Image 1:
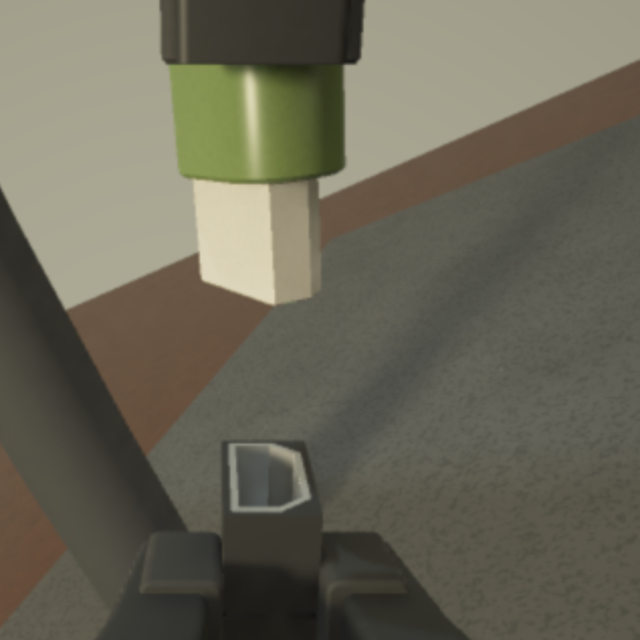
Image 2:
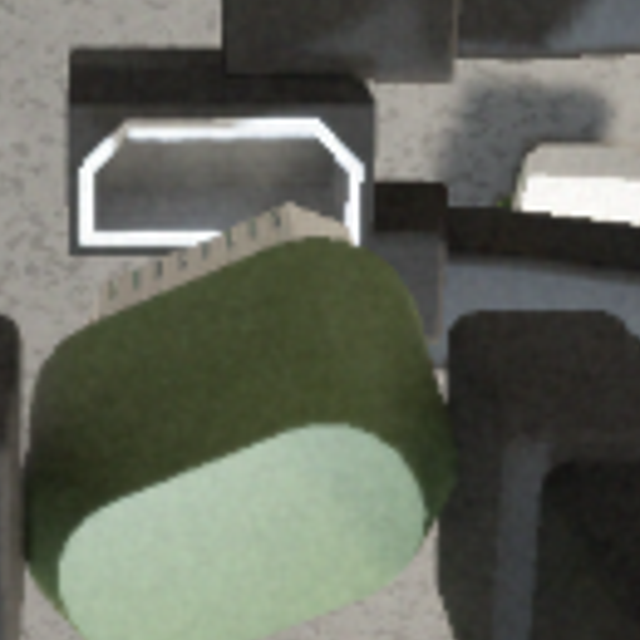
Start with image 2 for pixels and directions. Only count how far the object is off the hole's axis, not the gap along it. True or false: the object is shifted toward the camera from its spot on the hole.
False

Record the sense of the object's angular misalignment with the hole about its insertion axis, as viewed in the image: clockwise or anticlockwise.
anticlockwise

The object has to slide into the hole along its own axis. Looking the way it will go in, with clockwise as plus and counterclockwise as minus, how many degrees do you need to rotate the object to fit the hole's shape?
+25°

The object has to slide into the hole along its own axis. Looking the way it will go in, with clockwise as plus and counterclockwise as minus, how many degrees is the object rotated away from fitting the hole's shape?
-25°

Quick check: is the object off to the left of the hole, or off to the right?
It's off to the left.

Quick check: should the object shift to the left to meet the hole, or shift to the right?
It should shift to the right.

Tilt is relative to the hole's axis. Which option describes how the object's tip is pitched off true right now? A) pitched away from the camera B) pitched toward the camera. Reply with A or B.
B

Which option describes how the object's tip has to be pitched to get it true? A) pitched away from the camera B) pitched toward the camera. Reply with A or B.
A

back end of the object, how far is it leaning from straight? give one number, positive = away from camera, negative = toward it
+5°

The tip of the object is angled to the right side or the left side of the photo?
It is angled to the right side.

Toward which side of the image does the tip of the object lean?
Right

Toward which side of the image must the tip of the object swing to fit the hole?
Left
